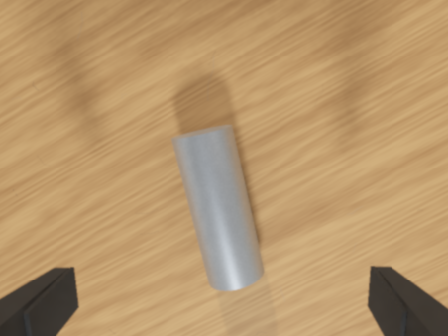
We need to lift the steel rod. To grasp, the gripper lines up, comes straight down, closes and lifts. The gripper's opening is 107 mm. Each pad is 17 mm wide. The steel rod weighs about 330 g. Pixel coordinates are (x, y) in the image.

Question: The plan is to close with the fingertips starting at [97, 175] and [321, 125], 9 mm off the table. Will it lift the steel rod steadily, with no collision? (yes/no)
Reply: yes
